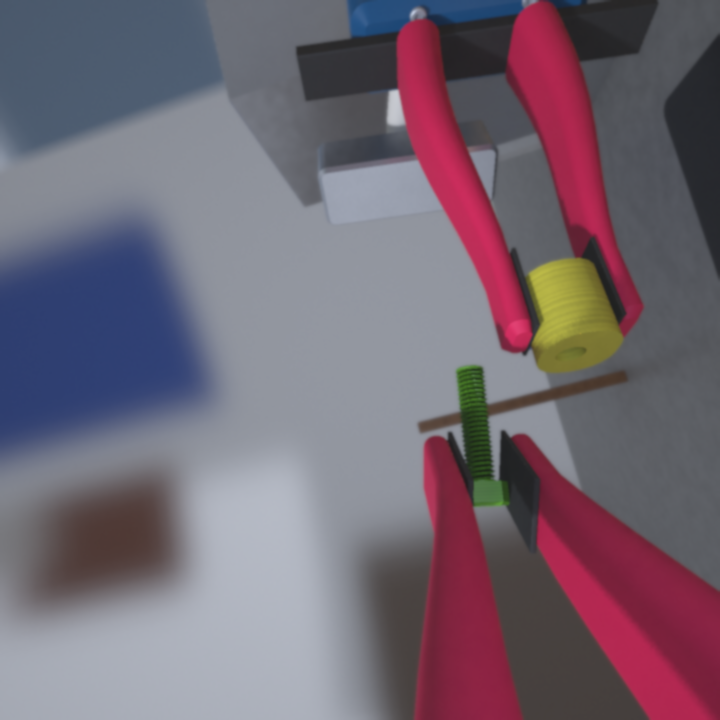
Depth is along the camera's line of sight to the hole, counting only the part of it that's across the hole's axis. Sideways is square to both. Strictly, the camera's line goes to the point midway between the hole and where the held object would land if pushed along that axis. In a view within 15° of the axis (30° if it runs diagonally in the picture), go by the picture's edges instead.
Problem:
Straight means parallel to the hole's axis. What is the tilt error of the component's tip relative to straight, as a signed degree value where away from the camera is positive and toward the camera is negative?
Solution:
-7°
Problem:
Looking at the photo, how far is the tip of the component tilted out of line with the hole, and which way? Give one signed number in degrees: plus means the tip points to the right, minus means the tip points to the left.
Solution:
7°
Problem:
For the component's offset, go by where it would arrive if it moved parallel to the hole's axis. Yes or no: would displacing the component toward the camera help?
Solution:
No
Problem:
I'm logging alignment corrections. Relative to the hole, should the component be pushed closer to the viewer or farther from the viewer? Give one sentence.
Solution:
It should be pushed farther from the viewer.
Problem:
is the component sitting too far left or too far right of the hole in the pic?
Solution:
too far left
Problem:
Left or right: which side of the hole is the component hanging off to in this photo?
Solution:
left
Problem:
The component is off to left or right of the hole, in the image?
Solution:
Left
